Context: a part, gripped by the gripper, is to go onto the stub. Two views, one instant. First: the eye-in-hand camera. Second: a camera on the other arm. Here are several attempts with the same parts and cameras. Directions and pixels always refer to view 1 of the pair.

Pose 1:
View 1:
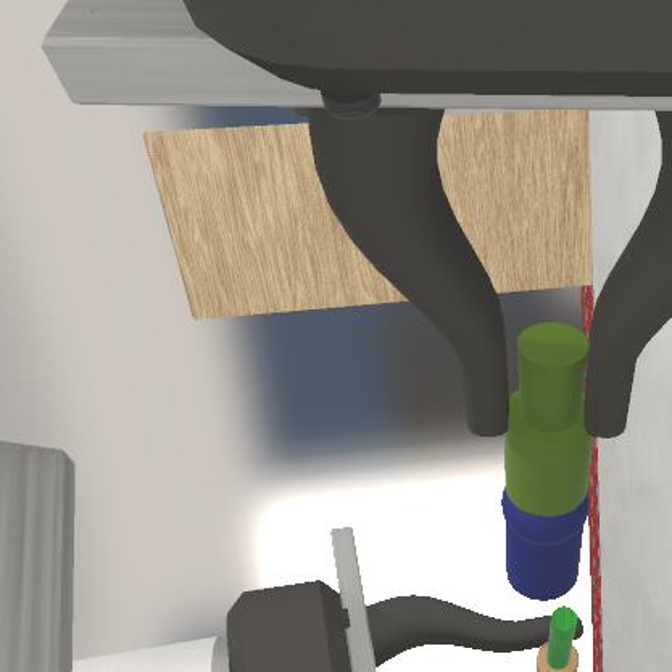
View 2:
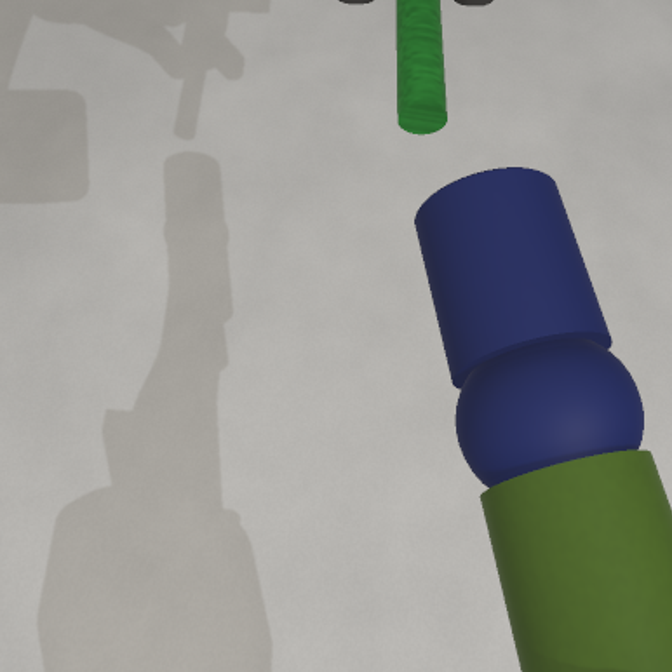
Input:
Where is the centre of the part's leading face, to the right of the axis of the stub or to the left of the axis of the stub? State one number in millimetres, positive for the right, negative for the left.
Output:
-6.1
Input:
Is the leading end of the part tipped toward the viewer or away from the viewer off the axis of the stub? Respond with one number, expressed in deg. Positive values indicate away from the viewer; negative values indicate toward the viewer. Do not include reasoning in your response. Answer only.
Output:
-11
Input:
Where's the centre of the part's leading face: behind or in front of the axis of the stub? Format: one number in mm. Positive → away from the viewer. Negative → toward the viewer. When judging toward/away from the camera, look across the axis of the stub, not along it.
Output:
4.4
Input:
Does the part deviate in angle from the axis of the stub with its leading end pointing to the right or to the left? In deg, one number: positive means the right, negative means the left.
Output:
1
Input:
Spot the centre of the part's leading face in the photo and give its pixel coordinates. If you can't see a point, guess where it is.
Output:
[542, 571]
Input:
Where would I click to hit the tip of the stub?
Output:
[564, 618]

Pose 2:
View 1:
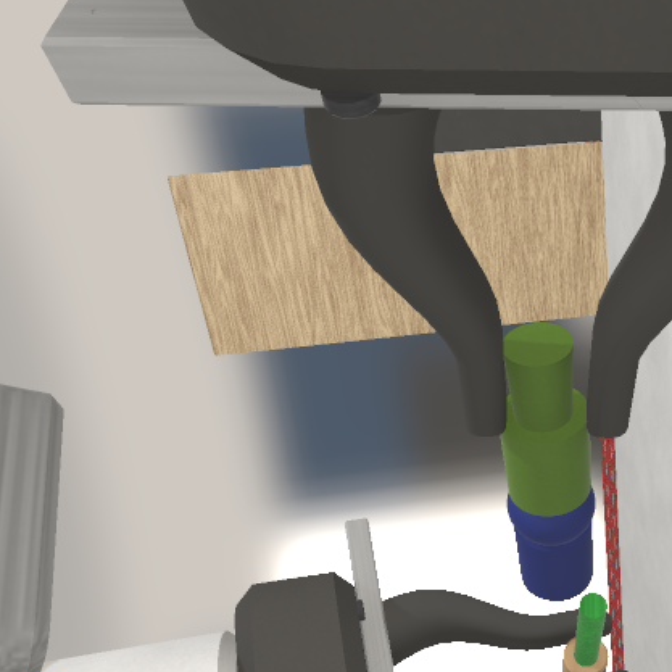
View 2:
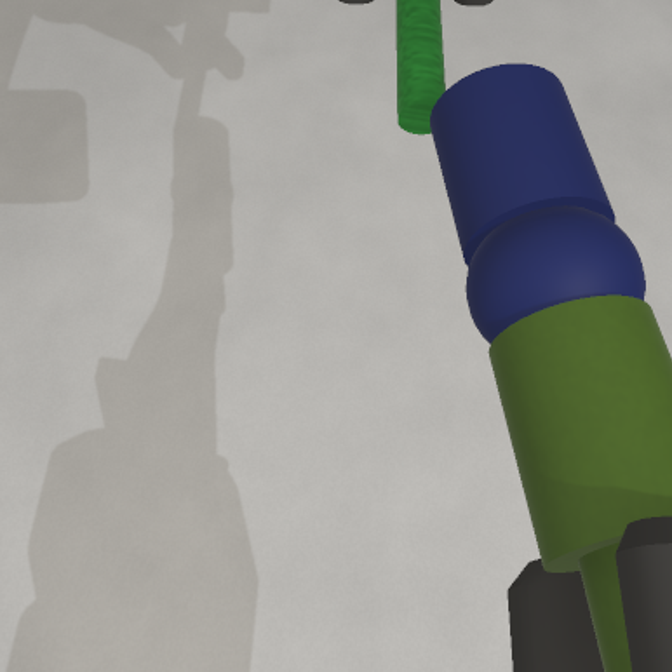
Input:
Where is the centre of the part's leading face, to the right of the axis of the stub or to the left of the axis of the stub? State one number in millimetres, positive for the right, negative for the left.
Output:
-8.6
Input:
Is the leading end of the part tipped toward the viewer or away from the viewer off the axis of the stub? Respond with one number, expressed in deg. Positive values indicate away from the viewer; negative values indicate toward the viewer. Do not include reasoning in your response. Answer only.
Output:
-8
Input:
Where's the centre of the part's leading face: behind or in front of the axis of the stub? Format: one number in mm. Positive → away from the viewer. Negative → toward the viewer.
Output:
5.7
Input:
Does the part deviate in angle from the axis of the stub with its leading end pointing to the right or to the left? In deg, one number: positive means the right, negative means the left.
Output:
5
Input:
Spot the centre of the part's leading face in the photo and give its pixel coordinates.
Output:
[557, 572]
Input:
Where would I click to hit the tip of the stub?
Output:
[593, 605]

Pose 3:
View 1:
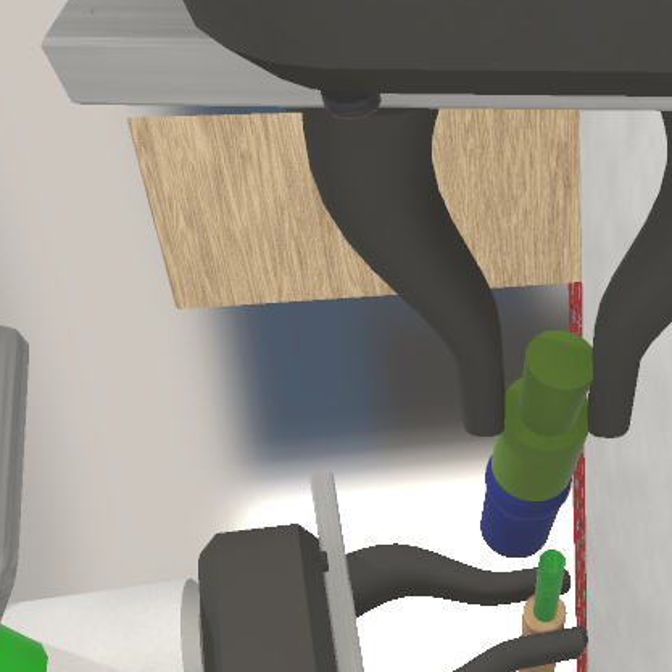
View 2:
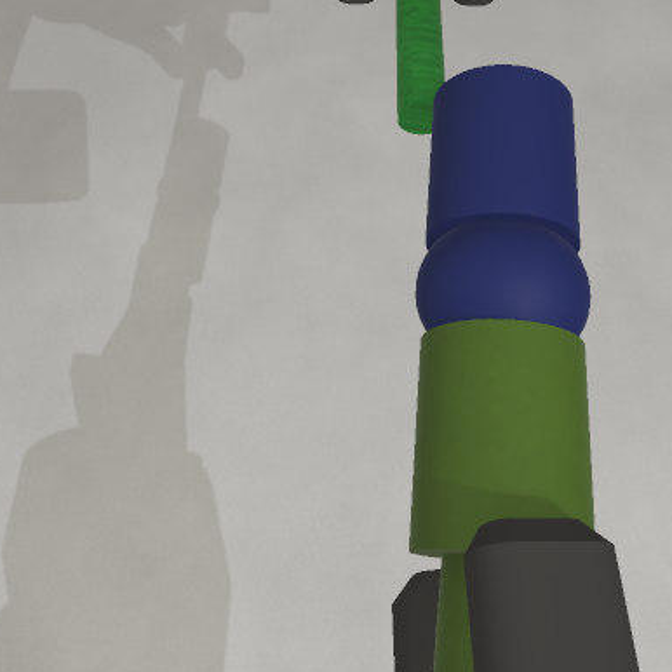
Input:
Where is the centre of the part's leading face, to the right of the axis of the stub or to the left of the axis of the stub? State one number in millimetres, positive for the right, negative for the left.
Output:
-9.2
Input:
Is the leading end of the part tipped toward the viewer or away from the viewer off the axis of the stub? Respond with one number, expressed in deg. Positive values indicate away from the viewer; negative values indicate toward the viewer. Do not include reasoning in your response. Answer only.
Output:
3
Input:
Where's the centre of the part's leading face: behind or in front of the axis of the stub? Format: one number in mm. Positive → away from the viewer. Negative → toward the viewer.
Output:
6.3
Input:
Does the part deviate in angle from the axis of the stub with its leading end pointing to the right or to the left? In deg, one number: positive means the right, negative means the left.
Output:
-6
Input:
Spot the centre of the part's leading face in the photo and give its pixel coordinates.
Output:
[514, 527]
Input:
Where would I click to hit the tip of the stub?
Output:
[552, 561]

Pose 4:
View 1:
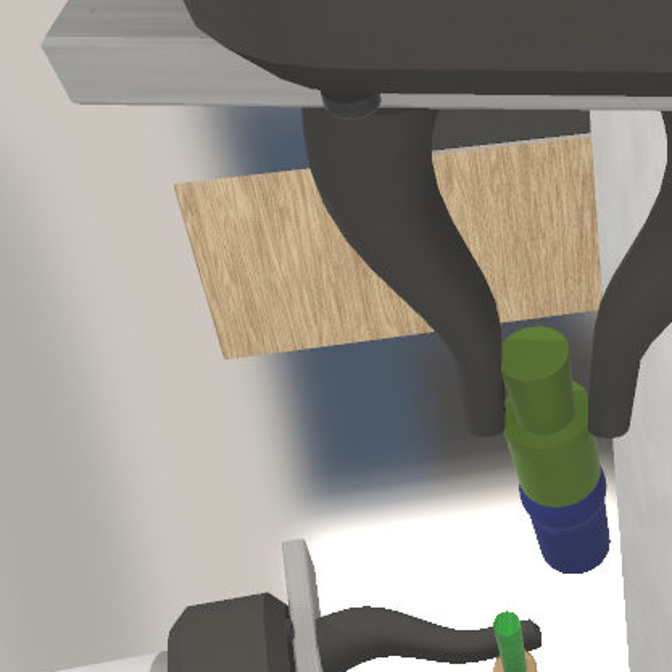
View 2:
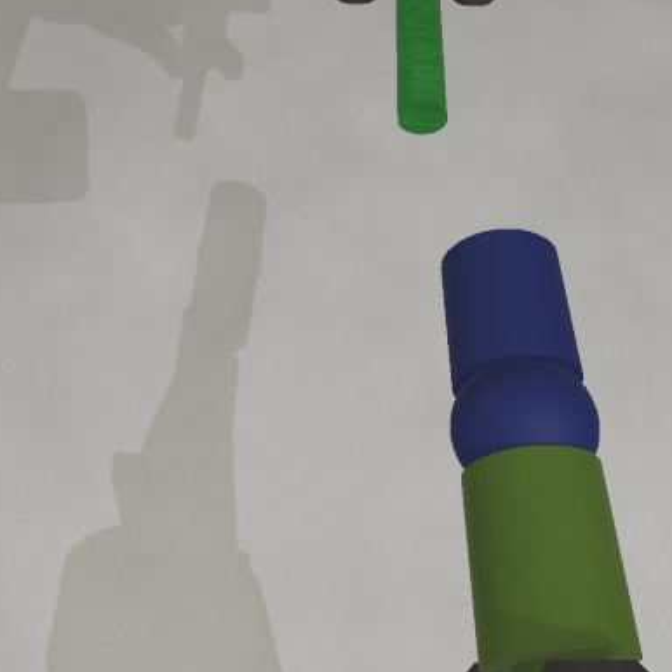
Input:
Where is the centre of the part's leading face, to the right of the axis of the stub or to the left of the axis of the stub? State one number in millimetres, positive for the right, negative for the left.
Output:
16.7
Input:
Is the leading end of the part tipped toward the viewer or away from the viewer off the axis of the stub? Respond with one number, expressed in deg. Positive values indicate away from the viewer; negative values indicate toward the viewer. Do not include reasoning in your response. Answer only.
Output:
-1
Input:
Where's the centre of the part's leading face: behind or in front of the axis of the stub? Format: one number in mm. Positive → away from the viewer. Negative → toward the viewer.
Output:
13.8
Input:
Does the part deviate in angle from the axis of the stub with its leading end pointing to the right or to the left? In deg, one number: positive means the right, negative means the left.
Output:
7
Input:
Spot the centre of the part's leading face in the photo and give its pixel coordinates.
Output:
[575, 543]
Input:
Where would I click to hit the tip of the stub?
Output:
[506, 623]
